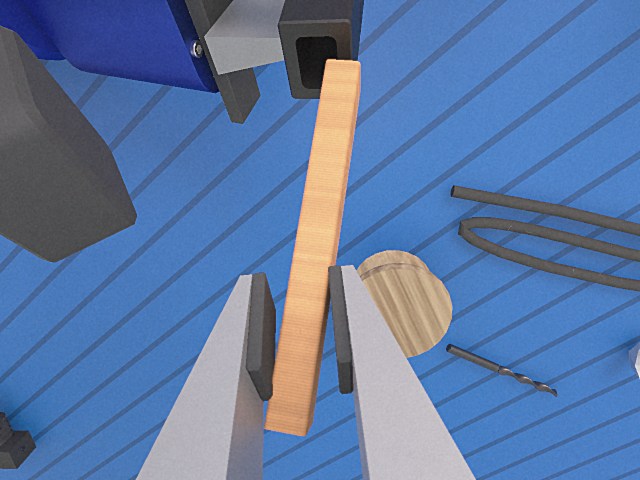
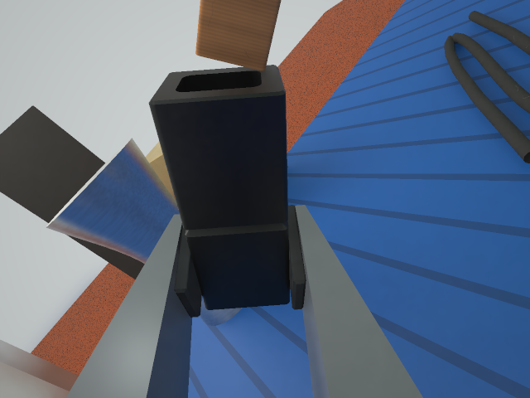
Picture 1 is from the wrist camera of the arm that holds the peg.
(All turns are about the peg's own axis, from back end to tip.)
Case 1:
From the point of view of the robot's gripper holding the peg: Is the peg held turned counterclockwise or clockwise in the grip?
counterclockwise
